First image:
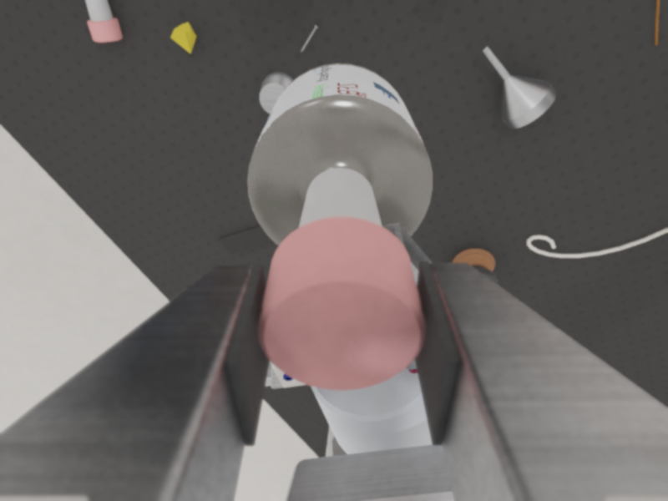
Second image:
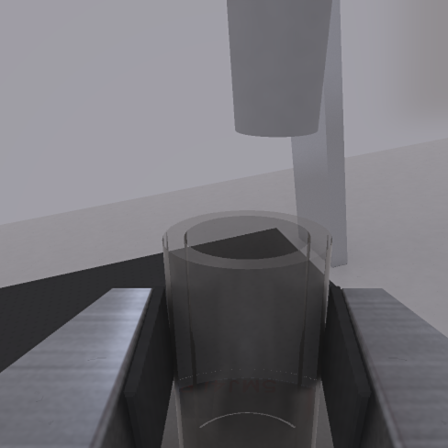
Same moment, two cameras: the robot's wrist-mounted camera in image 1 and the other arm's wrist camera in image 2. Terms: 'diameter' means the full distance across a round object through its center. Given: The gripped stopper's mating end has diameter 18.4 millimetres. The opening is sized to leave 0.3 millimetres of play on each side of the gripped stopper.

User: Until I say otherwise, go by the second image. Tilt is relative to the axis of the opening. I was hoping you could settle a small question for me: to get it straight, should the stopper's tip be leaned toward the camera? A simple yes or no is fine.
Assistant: Yes
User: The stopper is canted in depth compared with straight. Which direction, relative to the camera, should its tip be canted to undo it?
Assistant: Toward the camera
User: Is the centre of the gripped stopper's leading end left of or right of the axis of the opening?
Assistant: right
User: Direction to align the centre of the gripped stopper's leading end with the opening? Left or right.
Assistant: left
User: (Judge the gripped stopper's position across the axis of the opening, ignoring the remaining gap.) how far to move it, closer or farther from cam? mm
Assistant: closer, 28.3 mm
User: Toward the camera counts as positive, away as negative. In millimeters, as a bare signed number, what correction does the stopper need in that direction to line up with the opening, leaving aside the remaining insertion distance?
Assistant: 28.3
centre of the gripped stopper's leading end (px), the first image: [340, 199]
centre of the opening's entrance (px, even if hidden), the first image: [340, 267]
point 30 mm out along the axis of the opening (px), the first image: [341, 340]
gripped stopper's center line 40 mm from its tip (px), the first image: [341, 315]
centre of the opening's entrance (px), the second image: [247, 234]
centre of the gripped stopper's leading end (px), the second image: [276, 129]
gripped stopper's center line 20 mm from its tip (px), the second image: [278, 11]
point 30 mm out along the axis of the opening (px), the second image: [247, 5]
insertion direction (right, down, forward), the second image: [0.00, 0.90, 0.43]
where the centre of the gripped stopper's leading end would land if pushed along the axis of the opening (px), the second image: [274, 188]
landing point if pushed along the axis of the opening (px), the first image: [339, 179]
